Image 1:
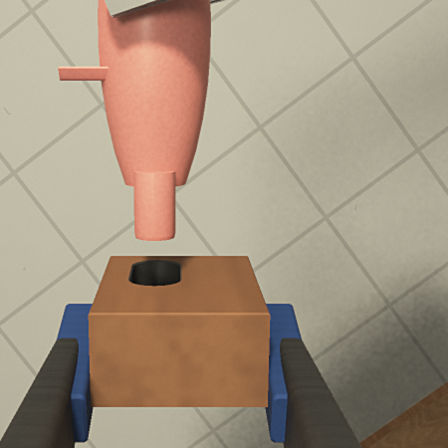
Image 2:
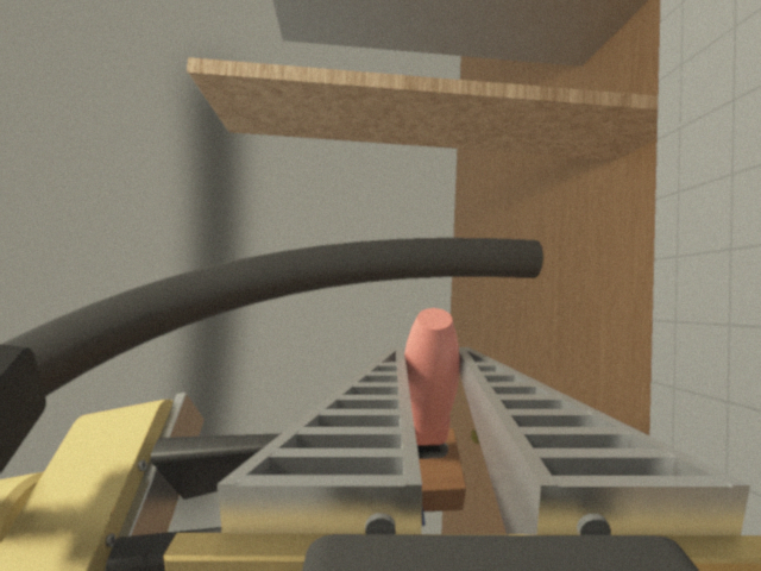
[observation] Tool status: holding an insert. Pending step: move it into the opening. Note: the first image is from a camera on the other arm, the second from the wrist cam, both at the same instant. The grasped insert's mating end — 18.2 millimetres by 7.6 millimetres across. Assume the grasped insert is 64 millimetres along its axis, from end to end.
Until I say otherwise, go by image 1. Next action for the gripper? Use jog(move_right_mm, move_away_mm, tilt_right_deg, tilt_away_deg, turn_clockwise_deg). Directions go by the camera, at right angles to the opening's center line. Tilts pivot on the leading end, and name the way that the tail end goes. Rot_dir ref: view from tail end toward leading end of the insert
jog(0.0, -0.6, 0, 0, 0)
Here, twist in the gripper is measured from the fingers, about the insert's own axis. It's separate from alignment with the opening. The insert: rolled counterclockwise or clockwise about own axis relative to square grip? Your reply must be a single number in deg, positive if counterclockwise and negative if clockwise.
3.1
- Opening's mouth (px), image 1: (155, 272)
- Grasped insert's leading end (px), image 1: (155, 231)
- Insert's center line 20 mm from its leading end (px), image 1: (155, 124)
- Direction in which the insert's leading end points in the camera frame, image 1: [0.00, 0.97, 0.24]
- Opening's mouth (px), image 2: (424, 448)
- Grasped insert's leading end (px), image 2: (426, 437)
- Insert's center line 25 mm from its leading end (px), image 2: (429, 396)
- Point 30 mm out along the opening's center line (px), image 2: (427, 401)
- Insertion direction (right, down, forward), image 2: [0.01, 0.82, 0.57]
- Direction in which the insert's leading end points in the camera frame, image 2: [0.01, 0.82, 0.57]
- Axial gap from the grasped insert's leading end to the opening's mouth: 8 mm
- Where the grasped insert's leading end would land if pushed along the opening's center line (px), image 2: (425, 448)
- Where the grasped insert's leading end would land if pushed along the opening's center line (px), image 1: (156, 271)
